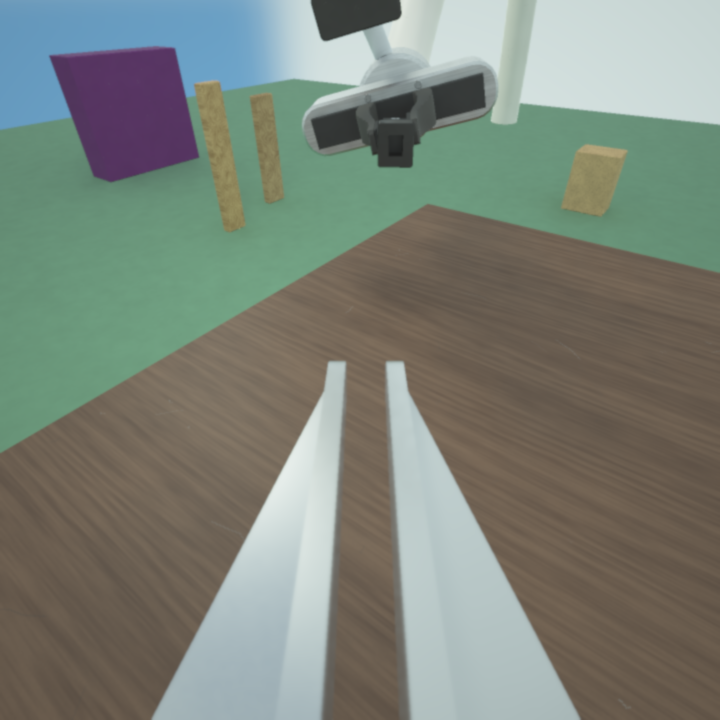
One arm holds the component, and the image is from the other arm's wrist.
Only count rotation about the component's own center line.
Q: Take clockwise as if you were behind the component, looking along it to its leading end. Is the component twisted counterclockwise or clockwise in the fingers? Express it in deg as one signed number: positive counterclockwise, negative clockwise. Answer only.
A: 13

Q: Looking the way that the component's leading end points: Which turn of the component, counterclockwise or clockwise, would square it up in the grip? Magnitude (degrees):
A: 13° clockwise

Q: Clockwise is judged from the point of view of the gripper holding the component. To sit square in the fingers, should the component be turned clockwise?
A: yes
